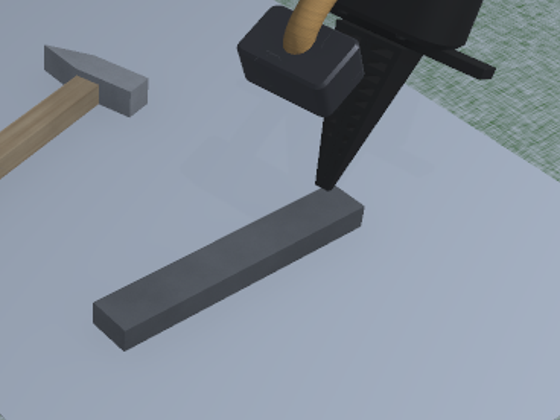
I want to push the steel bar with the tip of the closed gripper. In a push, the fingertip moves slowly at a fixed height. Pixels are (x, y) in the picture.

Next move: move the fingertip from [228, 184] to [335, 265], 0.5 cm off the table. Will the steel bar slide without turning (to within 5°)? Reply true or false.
false
